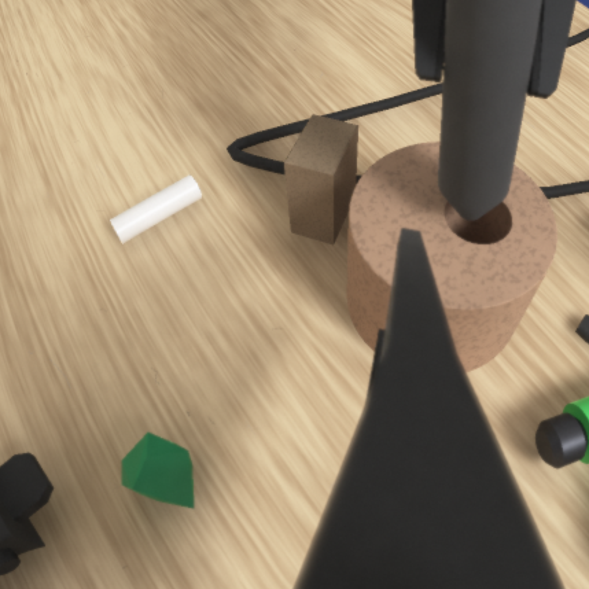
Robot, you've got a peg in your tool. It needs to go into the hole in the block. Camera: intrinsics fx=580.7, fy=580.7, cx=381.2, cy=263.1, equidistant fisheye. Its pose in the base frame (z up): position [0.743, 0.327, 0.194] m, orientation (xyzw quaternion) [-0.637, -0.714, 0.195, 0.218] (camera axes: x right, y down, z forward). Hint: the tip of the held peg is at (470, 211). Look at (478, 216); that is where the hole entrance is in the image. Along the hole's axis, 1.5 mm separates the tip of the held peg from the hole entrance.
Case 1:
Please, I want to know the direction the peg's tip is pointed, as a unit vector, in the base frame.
[0.03, 0.10, -0.99]
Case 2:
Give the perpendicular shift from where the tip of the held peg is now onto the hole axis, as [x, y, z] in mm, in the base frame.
[0.3, 3.1, 0.0]
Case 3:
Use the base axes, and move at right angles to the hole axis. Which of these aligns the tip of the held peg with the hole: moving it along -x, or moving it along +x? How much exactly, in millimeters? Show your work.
Move right ≈ 3.1 mm, along [0.23, 0.97, 0.00]
Move to the far side ≈ 0.4 mm, along [-0.97, 0.23, 0.00]
x: 3.1 × 0.23 + 0.4 × -0.97 = 0.3 mm
Final answer: 0.3 mm +x
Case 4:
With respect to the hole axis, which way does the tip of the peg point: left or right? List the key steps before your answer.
Tip at (470, 211)
50 mm back along its center line: (485, 85)
If it were straight, that would be at (503, 91)
The difference has a component of 19.5 px left
At about 3.86 px/mm, that's 19.5 / 3.86 = 5.1 mm
Its top leans asin(5.1 / 50) = 6° that way, so its tip points right
Final answer: Right
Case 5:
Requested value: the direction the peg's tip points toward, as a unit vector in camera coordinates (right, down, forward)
[0.03, 0.59, 0.81]
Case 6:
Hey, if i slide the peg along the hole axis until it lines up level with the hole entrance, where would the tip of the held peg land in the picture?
(469, 214)
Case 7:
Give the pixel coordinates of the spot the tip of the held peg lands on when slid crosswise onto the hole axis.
(479, 213)
